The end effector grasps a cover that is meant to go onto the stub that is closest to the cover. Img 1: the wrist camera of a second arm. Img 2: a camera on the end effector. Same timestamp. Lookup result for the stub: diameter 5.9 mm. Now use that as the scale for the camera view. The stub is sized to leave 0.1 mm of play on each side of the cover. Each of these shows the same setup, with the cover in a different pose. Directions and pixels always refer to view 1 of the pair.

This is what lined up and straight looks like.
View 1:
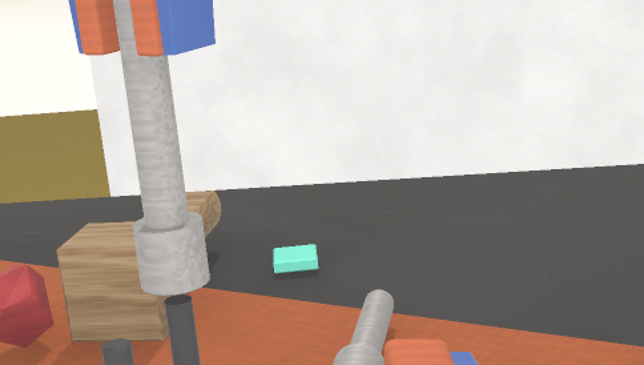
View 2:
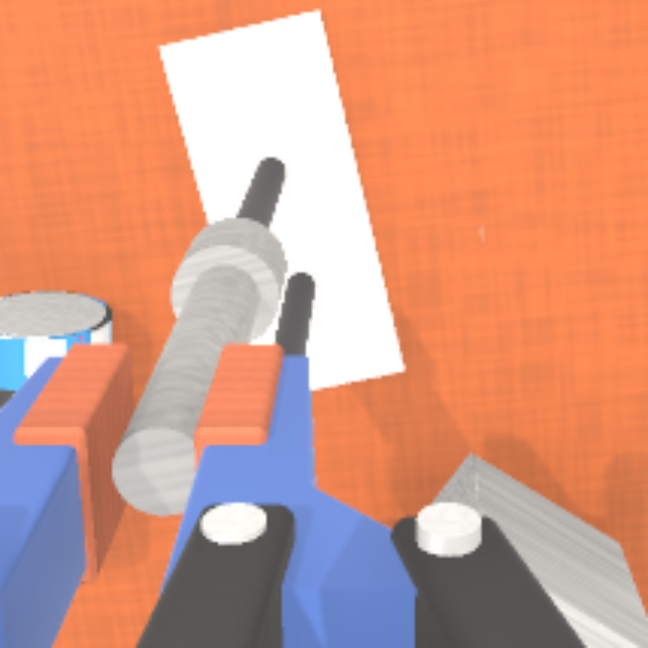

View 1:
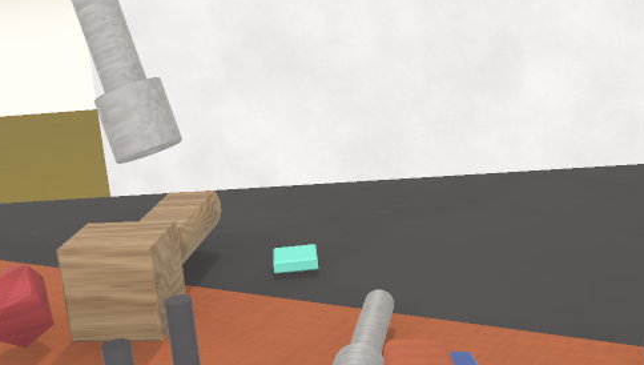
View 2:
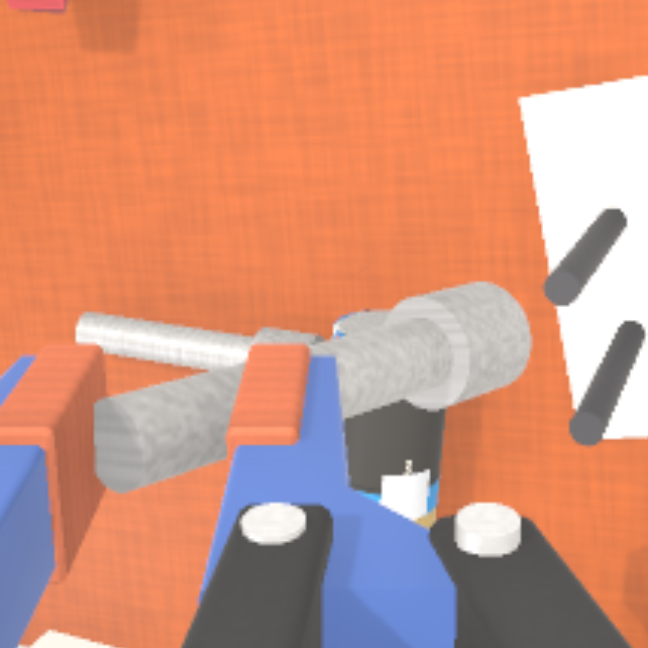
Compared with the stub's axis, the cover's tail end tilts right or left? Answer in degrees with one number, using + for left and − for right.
12
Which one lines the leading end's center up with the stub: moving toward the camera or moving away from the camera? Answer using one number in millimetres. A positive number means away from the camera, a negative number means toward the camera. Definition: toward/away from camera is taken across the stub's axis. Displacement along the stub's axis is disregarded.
-4.1

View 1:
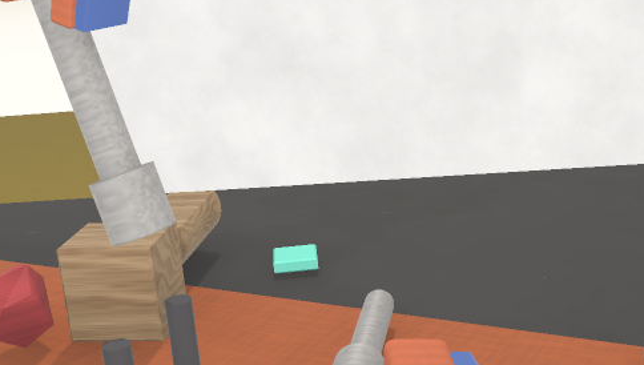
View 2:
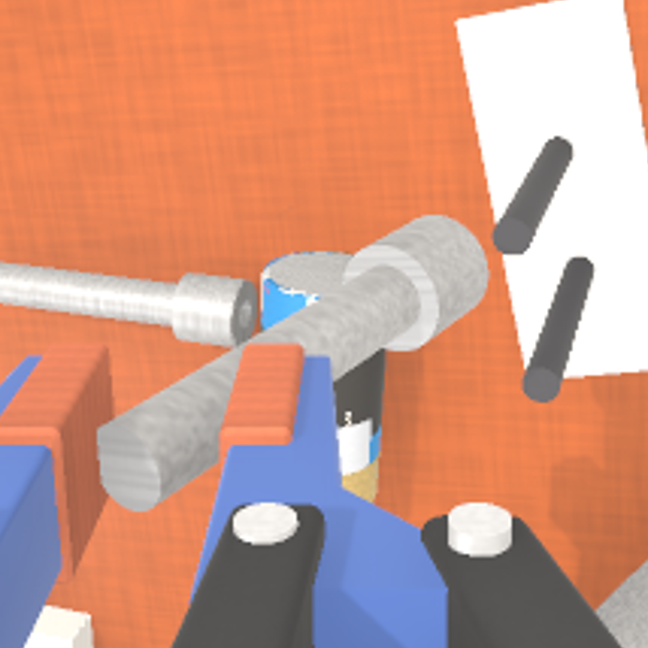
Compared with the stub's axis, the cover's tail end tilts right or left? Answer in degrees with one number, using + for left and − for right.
13
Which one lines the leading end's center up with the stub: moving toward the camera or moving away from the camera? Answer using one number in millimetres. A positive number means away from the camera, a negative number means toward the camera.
-5.3

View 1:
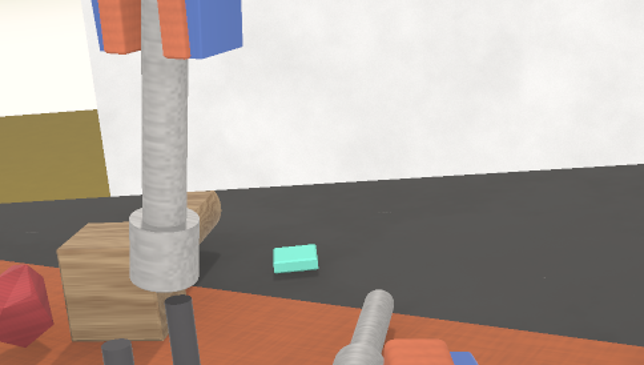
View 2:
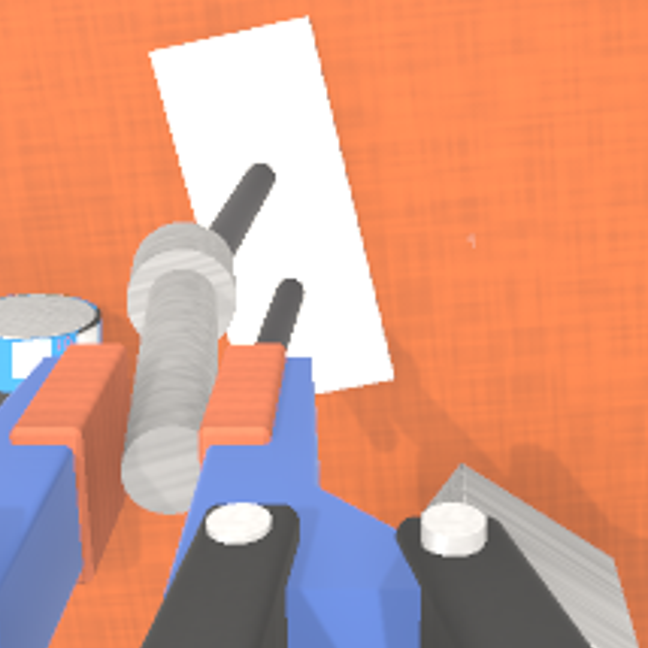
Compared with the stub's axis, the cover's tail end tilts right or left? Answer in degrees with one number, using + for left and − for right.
-7
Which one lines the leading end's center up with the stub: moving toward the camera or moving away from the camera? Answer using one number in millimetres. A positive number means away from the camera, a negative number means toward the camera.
-2.1

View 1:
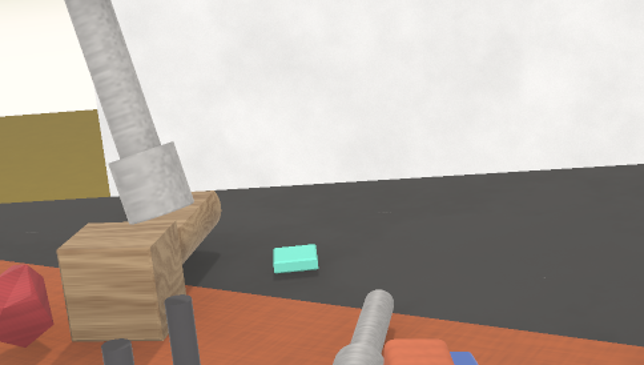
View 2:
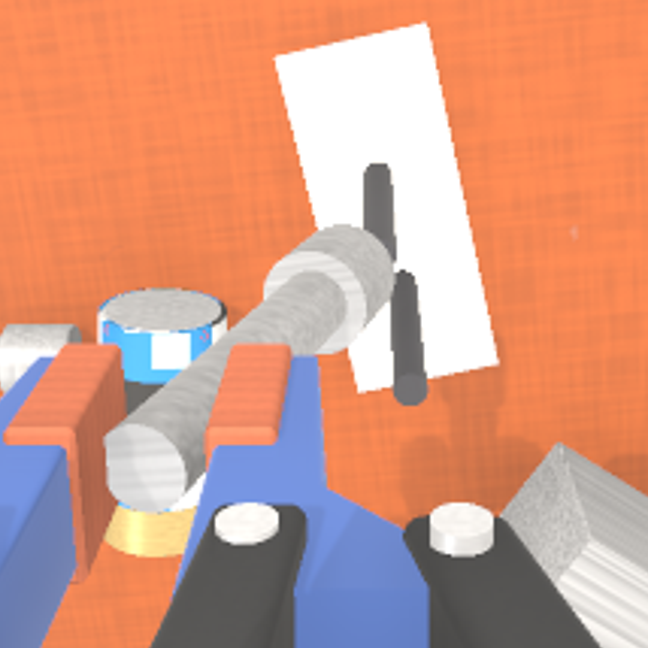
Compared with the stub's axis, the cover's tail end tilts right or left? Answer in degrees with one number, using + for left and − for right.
11
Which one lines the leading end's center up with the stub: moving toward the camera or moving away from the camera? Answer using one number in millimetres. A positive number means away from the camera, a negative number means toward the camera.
-5.8
